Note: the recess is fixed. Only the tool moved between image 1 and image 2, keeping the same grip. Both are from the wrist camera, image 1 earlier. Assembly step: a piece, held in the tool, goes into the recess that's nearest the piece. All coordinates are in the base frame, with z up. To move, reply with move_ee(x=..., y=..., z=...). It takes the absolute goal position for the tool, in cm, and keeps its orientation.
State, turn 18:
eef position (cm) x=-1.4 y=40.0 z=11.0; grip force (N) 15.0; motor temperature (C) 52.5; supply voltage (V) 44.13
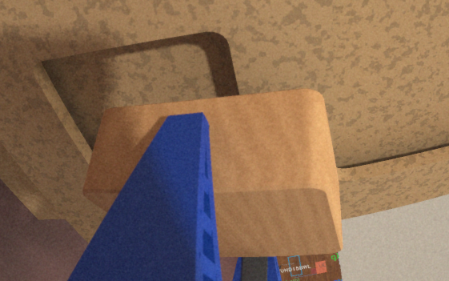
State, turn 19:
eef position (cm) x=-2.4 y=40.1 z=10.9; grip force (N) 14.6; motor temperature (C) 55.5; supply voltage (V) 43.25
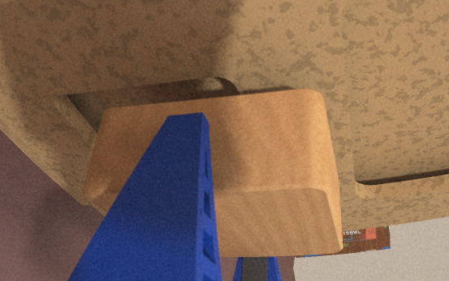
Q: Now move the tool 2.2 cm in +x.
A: move_ee(x=-0.2, y=40.1, z=10.9)
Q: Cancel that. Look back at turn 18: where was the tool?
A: x=-1.4 y=40.0 z=11.0
